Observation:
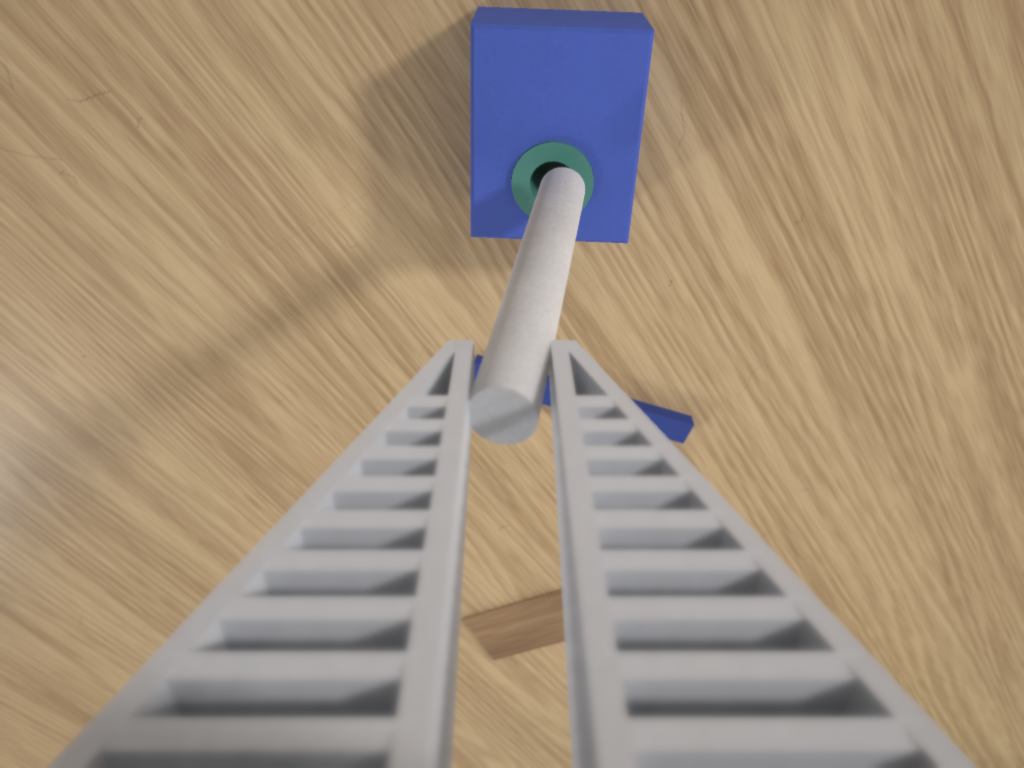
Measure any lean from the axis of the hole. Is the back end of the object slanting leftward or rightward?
It slants leftward.
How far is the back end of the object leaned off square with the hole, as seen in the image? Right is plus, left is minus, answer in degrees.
-7°
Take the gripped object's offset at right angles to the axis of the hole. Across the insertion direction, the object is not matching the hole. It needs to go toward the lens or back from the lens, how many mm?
Back from the lens, 1.3 mm.
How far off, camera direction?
1.3 mm too close to the camera.
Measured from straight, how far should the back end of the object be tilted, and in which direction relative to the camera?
2°, toward the camera
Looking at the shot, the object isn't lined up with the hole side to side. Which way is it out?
Right
